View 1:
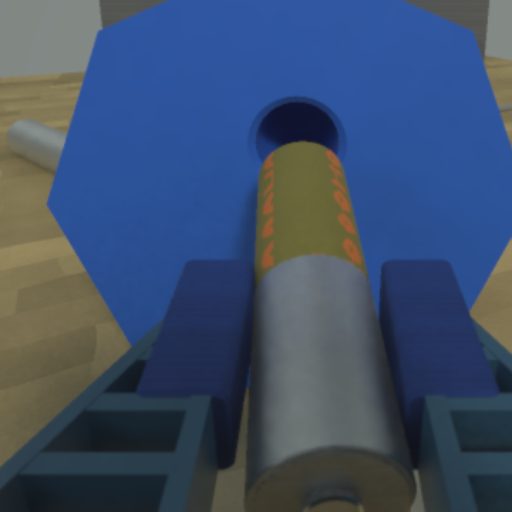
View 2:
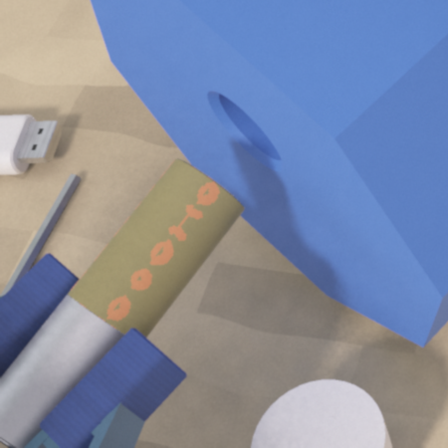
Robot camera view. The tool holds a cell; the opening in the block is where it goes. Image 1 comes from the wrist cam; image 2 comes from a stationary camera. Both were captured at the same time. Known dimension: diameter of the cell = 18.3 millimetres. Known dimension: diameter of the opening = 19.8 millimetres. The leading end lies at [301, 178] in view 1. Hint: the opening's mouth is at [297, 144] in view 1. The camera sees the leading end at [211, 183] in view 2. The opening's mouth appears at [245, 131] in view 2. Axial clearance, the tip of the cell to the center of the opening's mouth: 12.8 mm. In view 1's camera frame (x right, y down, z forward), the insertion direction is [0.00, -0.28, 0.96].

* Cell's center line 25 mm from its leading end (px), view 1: [308, 255]
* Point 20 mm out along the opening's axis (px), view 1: [293, 175]
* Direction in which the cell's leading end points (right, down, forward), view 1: [-0.08, -0.45, 0.89]
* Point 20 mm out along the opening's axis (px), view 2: [176, 193]
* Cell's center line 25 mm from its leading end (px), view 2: [137, 277]
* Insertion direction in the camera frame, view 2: [0.65, -0.66, 0.38]
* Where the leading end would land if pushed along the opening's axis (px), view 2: [254, 144]
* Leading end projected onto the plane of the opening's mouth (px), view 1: [303, 159]
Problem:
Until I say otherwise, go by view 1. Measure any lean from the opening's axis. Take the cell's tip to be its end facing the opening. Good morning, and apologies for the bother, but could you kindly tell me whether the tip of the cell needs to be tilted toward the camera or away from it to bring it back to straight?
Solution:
Away
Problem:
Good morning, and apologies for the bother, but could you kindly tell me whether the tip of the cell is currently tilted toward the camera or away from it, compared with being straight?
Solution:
Toward
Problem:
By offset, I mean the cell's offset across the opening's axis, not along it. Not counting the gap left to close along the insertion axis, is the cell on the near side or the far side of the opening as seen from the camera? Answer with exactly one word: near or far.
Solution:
far
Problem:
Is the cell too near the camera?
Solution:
No
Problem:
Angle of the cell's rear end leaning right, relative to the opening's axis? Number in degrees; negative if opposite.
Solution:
5
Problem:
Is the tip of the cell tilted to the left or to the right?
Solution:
The tip is tilted to the left.
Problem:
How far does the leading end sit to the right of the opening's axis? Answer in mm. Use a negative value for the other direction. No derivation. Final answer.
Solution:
1.8
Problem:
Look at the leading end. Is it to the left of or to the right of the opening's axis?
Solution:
Right
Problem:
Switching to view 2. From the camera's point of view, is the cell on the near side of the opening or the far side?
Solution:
The far side.
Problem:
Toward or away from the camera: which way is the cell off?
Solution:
Away from the camera
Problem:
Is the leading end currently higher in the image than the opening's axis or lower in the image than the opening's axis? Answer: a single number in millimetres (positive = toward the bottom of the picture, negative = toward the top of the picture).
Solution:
3.4
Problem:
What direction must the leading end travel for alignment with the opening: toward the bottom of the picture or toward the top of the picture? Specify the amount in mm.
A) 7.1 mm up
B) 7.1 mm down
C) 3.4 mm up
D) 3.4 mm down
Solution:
C
